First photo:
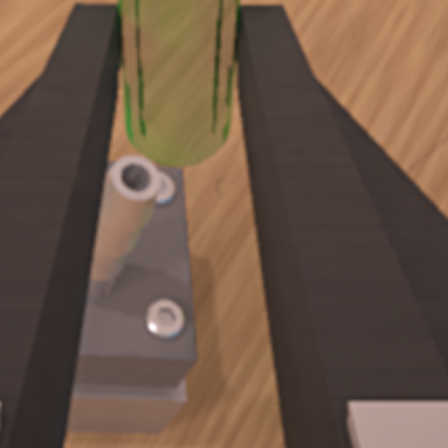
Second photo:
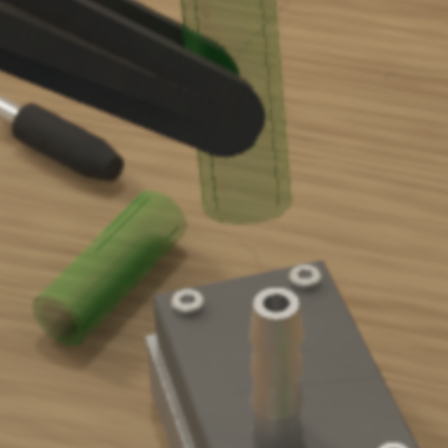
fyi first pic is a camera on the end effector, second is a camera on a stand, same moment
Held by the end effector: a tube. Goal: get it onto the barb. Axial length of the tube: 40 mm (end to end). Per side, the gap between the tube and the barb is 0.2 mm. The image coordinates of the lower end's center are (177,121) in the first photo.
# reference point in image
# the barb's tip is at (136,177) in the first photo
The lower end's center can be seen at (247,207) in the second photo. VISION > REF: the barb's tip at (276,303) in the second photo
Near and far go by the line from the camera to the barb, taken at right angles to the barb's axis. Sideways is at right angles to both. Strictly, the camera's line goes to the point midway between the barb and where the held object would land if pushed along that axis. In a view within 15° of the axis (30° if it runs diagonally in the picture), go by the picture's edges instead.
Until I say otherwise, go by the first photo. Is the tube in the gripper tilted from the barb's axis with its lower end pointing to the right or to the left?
Right
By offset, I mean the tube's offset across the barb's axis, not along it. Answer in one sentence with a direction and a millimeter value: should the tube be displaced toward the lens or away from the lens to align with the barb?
It should be displaced 3.9 mm away from the lens.
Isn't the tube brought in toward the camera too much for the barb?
Yes
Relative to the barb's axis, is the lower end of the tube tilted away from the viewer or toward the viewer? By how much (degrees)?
Away, 7°
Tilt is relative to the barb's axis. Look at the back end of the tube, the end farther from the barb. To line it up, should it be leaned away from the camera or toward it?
Away
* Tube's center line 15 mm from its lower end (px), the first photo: (178,44)
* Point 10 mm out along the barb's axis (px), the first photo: (156,138)
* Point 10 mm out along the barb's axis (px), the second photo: (275,255)
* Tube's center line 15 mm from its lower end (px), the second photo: (238,110)
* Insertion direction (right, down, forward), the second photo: [0.01, 0.74, 0.67]
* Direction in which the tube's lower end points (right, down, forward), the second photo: [0.08, 0.90, 0.44]
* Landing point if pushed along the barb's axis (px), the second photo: (250,307)
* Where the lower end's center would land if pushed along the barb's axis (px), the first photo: (134,204)
